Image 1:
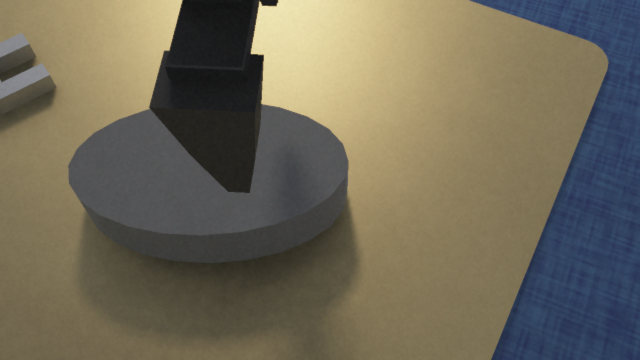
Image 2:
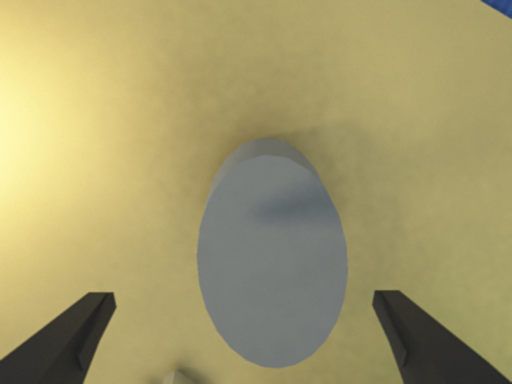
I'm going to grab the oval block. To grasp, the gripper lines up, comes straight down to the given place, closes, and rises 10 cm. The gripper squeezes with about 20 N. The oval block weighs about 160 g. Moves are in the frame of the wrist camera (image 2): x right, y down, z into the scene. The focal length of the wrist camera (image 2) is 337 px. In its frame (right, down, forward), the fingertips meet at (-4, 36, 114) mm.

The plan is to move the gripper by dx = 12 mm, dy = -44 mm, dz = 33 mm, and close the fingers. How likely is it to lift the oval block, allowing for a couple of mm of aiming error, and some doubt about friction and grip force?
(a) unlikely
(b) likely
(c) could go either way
a
